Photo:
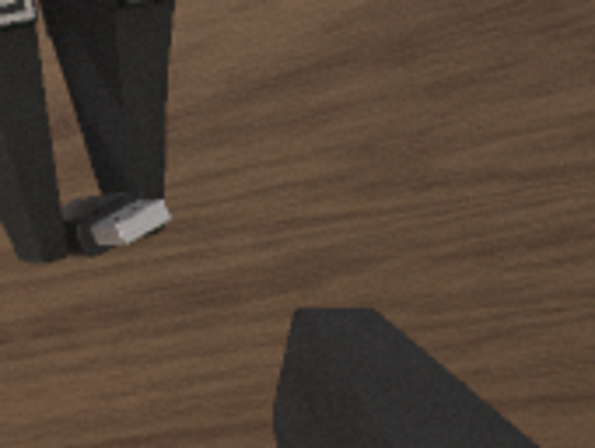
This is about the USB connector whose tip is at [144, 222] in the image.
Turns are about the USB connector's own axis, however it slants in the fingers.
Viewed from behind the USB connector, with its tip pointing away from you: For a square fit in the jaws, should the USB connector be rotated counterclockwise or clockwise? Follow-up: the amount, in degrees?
13.2 degrees counterclockwise
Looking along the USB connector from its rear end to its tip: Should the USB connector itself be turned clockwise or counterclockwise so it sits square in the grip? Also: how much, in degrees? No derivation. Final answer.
13.2 degrees counterclockwise
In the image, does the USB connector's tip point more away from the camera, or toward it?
Toward
